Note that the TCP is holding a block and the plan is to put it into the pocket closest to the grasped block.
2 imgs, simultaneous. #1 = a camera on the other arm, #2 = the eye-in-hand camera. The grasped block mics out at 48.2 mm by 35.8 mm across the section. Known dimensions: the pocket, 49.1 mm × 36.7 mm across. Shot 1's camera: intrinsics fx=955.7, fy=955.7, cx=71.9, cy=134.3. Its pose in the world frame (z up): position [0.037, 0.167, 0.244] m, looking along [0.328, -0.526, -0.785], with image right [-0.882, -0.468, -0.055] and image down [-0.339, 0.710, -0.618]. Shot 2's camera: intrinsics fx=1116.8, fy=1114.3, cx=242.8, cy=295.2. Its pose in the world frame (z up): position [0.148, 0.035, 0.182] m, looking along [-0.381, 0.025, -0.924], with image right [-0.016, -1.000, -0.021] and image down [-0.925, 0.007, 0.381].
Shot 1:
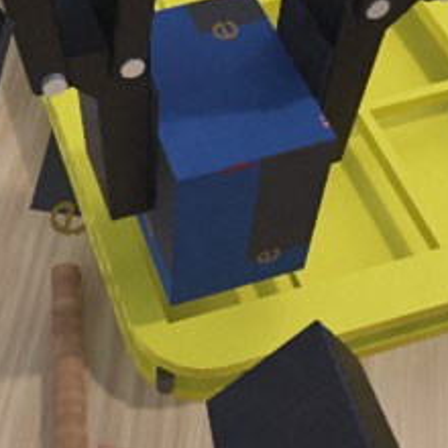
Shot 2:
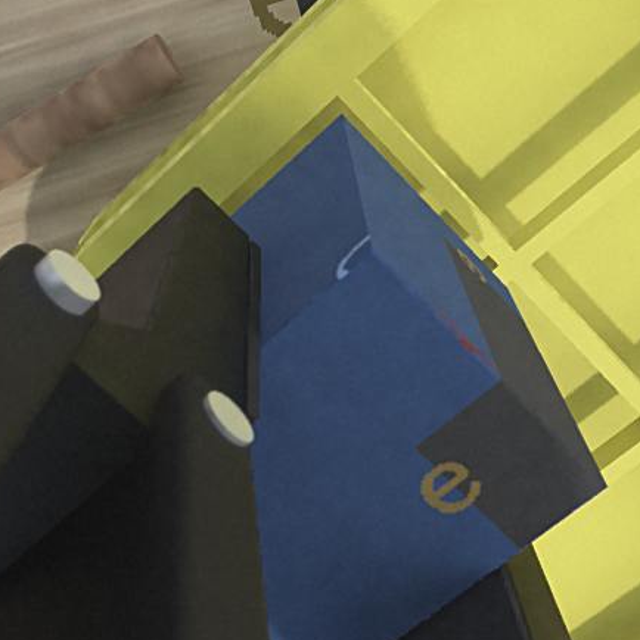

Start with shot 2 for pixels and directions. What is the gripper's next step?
It's lined up and straight, so guide it straight in.
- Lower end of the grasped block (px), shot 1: (204, 212)
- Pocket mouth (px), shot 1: (202, 228)
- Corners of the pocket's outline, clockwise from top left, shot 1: (112, 175), (232, 144), (301, 286), (168, 324)
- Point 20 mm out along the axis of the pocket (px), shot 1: (206, 186)
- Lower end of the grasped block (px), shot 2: (302, 309)
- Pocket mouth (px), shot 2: (300, 288)
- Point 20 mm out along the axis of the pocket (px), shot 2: (304, 342)
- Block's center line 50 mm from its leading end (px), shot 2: (311, 490)
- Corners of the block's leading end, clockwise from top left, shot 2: (104, 331), (341, 112), (506, 286), (269, 480)
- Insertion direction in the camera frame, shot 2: [0.02, -0.38, 0.92]
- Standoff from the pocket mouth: 8 mm
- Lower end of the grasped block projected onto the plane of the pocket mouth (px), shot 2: (301, 288)
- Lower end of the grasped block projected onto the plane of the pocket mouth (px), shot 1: (202, 228)
